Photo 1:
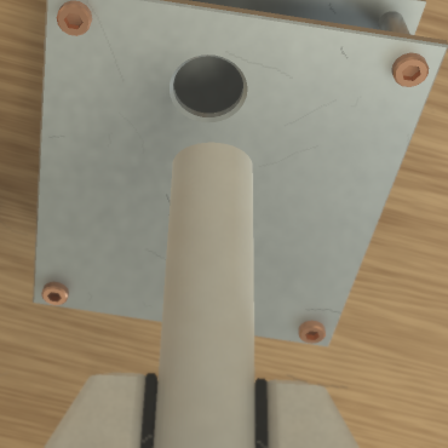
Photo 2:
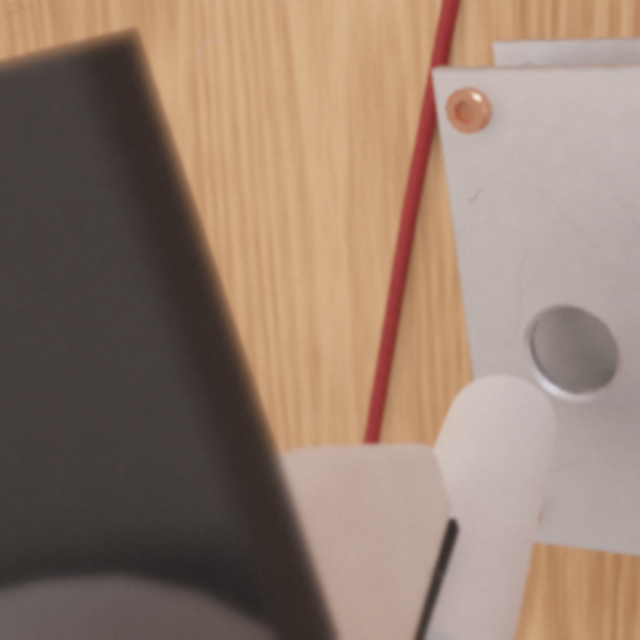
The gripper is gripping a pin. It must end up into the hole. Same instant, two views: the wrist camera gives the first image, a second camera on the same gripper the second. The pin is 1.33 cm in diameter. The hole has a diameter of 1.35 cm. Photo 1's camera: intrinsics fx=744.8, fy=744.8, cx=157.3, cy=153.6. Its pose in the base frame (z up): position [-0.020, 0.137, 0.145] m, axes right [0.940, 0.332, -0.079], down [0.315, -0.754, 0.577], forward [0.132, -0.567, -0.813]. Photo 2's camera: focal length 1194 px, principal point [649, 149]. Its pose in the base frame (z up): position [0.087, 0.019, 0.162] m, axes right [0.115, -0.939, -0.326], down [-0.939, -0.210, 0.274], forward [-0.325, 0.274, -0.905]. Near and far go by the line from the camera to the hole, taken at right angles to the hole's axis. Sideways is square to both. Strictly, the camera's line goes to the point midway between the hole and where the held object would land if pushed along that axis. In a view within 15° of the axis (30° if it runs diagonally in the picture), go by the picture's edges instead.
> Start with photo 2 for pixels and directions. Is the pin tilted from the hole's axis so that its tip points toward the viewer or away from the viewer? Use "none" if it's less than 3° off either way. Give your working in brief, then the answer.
Tip at [501, 425]
30 mm back along its center line: [460, 561]
If it were straight, that would be at [369, 572]
The difference has a component of 57.3 px toward the viewer
At about 7.55 px/mm, that's 57.3 / 7.55 = 7.6 mm
Its back end leans asin(7.6 / 30) = 15° that way, so its tip points away from the viewer
So: away
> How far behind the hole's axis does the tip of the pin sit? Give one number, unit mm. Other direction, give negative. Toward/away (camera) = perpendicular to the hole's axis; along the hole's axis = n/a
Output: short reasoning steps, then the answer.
Photo 2: tip at [501, 425], hole at [571, 353]
Photo 1: tip at [212, 166], hole at [208, 89]
Let g be the gap along the axis, d the offset away from photo 2's camera, and s the offset to the right in photo 2
s ≈ -0.4 mm
In photo 2 it looks 12.1 mm out along the axis: 0.57 g + 0.82 d = 12.1
In photo 1 it looks 12.6 mm out along the axis: 0.5 g - 0.67 d + 0.55 s = 12.6
Solving: g = 23.5 mm, d = -1.6 mm
So: -1.6
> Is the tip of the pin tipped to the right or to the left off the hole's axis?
left
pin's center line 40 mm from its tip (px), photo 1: [205, 409]
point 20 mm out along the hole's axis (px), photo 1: [205, 149]
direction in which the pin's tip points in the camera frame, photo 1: [0.07, -0.81, 0.59]
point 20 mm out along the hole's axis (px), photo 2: [510, 422]
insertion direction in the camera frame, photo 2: [0.33, -0.27, 0.90]
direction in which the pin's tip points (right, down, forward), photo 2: [0.01, -0.22, 0.98]
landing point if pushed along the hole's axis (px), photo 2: [575, 344]
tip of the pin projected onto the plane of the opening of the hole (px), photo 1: [214, 94]
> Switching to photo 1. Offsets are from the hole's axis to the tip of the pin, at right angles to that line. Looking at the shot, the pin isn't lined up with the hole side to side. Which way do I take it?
Left
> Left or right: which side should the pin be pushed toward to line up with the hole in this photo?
left
